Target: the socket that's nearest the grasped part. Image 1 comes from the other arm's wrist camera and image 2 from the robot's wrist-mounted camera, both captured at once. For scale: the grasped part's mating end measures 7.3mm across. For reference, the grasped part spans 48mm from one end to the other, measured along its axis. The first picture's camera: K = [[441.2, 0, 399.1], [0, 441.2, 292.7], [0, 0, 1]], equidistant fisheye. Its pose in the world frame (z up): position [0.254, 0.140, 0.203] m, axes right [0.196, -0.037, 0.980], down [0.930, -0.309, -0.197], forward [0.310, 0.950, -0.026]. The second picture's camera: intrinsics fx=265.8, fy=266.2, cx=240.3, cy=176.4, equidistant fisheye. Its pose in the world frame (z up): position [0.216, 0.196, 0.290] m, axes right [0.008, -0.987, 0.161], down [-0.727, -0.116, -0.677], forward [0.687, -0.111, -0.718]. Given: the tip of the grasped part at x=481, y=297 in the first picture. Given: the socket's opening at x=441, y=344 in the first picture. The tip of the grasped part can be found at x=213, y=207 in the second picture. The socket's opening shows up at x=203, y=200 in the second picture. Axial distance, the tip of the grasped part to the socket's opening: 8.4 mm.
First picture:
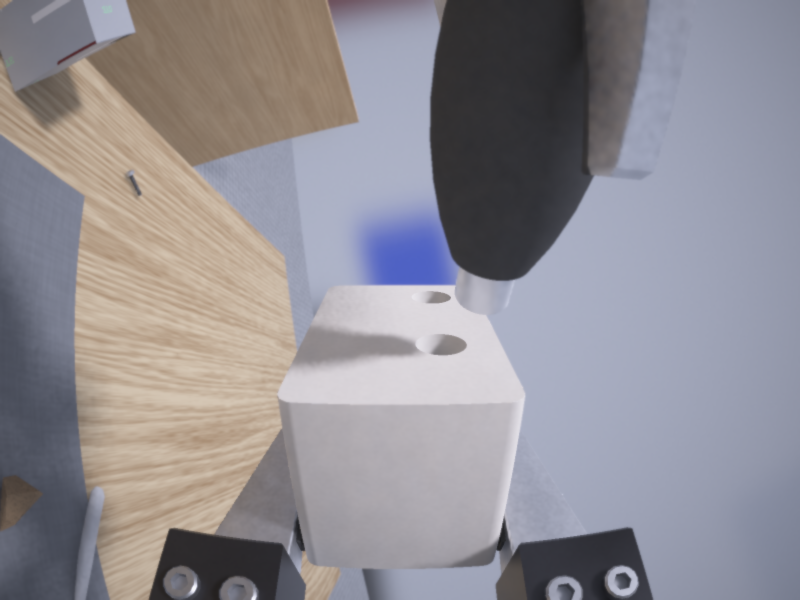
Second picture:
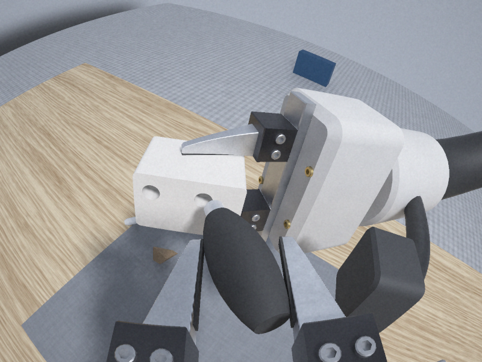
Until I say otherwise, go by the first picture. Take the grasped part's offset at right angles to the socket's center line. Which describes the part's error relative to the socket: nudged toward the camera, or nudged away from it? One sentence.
It's nudged toward the camera.
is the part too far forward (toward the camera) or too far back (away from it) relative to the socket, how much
too far forward, 3.1 mm
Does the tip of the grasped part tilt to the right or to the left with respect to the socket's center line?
Left
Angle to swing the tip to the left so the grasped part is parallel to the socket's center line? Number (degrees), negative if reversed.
-7
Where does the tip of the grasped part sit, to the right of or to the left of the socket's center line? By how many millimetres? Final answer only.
Right, 5.2 mm
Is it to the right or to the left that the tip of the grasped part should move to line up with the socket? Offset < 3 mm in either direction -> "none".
Left
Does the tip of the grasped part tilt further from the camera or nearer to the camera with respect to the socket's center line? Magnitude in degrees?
Further, 19°
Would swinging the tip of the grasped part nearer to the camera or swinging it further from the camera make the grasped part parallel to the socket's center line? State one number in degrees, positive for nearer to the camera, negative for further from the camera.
19
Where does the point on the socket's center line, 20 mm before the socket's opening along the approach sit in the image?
x=445, y=205
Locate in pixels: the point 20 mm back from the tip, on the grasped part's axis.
x=512, y=153
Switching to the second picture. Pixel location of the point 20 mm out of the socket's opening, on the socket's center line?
x=198, y=238
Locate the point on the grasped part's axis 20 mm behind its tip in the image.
x=232, y=246
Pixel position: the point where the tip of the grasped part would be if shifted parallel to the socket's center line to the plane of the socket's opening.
x=214, y=193
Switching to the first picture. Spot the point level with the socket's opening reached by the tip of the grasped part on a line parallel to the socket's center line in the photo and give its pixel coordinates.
x=477, y=355
